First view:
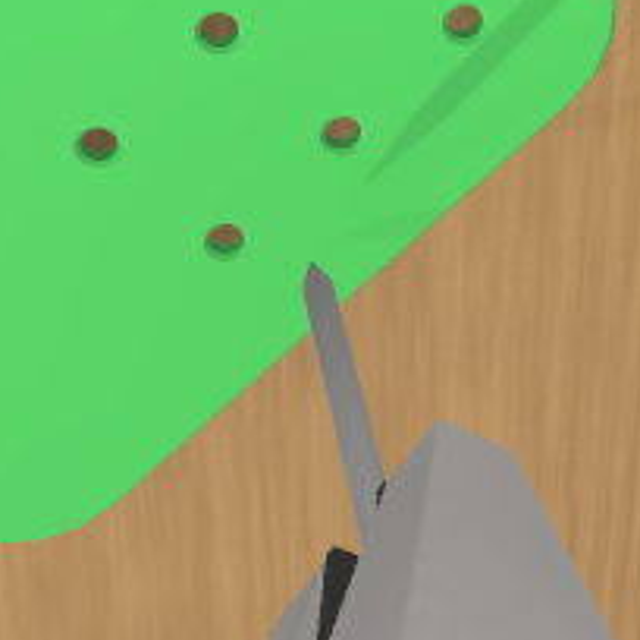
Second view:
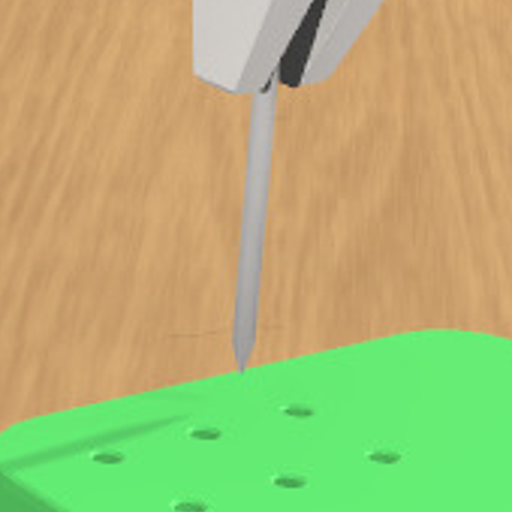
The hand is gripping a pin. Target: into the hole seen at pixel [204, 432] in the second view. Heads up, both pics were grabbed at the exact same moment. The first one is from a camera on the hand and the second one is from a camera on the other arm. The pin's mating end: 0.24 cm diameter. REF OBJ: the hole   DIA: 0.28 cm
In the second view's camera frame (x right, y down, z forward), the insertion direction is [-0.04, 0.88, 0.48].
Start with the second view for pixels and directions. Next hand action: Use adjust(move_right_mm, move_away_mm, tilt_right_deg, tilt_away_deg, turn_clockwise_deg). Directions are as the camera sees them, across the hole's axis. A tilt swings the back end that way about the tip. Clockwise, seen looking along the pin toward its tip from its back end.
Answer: adjust(-2.9, -9.3, 3, 4, 0)
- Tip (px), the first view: (311, 263)
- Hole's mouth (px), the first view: (343, 135)
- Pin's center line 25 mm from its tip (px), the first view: (363, 468)
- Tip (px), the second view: (240, 373)
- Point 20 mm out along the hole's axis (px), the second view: (228, 249)
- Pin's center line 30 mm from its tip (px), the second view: (263, 103)
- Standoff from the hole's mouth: 0.003 m
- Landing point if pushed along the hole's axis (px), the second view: (236, 401)
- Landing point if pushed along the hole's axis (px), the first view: (308, 240)
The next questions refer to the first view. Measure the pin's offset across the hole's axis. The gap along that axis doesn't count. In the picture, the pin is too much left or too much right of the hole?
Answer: Too much left
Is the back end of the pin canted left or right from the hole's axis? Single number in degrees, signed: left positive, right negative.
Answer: -3
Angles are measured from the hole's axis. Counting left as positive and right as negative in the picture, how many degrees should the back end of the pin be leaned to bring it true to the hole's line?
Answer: 3°
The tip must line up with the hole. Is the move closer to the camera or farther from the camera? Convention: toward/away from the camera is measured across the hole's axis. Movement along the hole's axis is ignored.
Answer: Closer
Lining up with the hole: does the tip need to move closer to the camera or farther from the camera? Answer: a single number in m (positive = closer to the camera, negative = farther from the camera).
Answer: 0.009
